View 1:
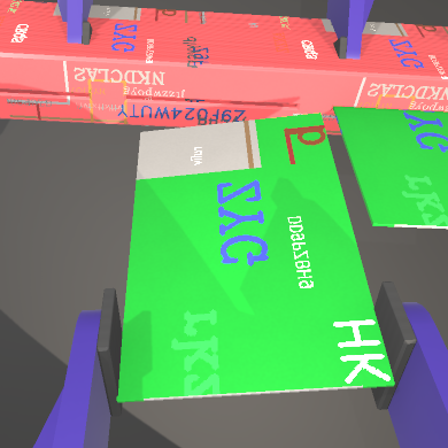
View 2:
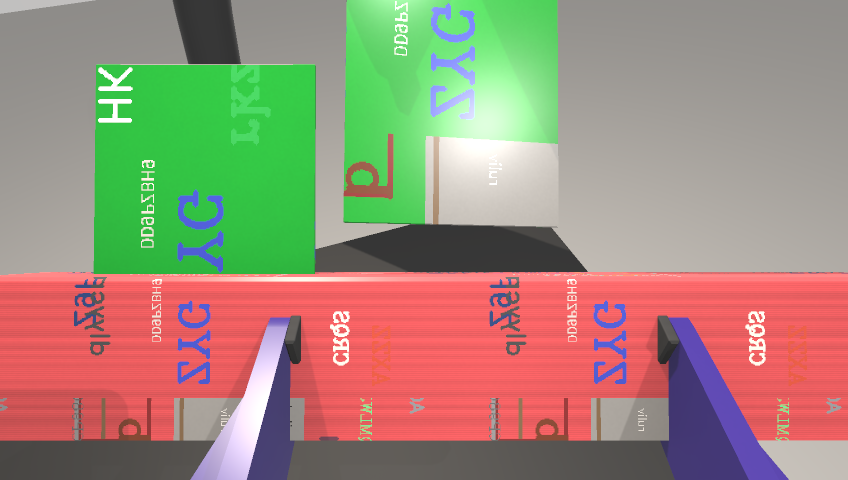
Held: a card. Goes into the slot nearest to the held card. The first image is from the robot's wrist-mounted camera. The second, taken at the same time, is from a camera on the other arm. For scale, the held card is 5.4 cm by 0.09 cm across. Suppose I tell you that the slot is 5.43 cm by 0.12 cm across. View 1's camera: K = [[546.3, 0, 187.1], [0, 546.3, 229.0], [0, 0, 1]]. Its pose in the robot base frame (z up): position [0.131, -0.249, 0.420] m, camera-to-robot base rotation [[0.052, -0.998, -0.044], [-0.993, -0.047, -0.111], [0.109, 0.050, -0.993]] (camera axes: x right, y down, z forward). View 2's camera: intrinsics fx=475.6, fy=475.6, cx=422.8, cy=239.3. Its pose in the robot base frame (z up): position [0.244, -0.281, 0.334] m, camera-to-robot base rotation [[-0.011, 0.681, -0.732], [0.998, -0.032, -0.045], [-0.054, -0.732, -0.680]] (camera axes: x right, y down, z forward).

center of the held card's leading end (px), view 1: (229, 123)
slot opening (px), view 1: (212, 102)
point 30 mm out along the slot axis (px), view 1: (217, 163)
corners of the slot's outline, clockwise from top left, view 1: (129, 96), (294, 105), (293, 108), (129, 100)
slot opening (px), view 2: (473, 273)
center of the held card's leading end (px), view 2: (455, 225)
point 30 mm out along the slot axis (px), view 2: (473, 152)
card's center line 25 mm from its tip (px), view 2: (455, 123)
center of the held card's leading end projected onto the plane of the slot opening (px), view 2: (455, 274)
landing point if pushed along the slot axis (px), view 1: (226, 100)

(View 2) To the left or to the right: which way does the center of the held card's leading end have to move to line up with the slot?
right

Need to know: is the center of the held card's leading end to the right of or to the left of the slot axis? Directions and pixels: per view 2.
left

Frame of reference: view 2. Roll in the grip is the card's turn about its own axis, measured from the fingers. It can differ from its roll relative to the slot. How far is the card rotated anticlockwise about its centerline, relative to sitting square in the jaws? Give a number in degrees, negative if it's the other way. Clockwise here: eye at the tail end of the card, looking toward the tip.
7

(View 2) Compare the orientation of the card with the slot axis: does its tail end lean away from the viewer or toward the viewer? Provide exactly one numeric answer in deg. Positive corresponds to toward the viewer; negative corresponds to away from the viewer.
-2

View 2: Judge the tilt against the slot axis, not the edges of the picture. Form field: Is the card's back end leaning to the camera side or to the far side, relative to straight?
The back end leans 2° to the far side.

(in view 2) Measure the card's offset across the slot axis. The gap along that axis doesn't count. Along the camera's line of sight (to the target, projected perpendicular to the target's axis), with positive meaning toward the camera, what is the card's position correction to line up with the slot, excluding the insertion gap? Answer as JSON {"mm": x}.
{"mm": -1.3}

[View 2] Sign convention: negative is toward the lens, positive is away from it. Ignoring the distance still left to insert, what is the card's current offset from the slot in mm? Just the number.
-1.3

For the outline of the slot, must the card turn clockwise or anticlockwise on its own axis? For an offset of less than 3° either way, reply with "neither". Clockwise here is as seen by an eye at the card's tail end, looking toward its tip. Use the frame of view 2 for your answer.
clockwise

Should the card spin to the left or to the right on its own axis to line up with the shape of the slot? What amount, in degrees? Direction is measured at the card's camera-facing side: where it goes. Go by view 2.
left, 11°
